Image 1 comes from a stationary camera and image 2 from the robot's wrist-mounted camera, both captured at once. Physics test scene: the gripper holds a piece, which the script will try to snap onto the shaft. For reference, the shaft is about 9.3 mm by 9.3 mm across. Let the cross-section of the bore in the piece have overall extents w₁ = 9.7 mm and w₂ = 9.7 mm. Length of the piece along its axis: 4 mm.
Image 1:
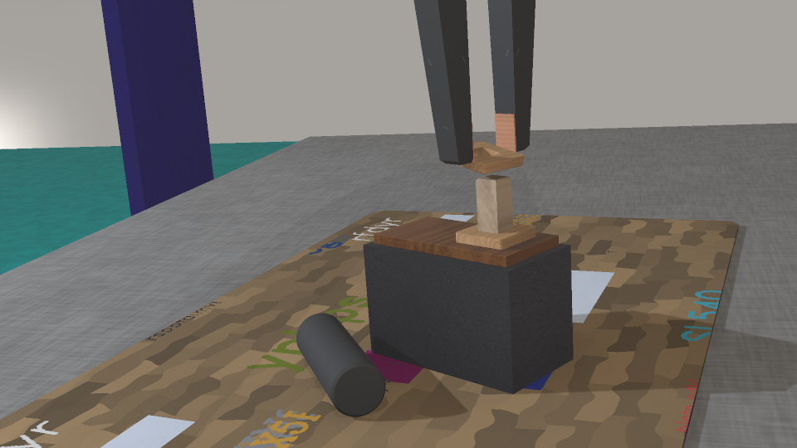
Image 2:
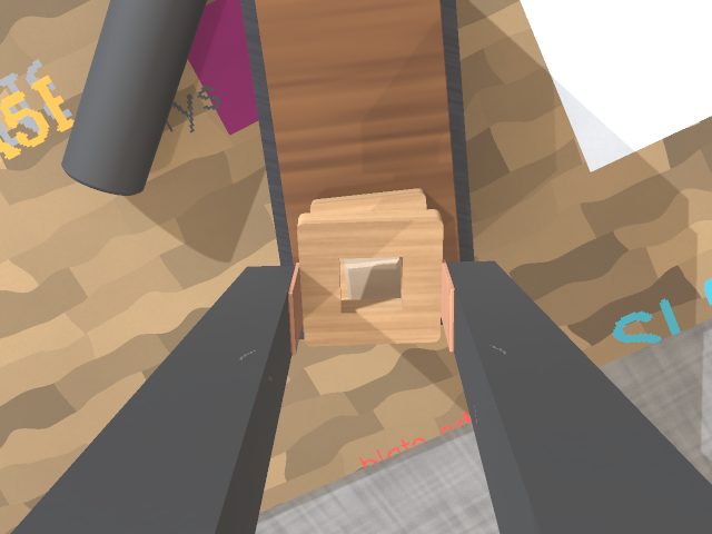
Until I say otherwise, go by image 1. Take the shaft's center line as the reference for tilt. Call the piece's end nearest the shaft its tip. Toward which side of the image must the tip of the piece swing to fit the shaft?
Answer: Right
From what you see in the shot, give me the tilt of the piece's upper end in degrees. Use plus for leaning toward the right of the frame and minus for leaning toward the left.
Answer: 8°
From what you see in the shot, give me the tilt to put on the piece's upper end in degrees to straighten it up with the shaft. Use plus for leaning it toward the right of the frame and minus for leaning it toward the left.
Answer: -8°
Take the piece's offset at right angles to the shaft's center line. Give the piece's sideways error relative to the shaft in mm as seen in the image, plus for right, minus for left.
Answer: -3.8 mm
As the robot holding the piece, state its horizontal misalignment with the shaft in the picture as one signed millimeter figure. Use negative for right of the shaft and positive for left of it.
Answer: +3.8 mm
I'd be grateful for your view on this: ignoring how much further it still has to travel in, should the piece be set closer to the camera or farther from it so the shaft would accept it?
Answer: closer
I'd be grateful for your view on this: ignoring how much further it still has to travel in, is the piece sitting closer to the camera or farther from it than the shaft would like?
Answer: farther
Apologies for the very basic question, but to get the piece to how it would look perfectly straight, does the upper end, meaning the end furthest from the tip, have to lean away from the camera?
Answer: Yes
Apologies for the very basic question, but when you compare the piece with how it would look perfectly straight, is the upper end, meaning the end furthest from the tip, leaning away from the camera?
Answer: No
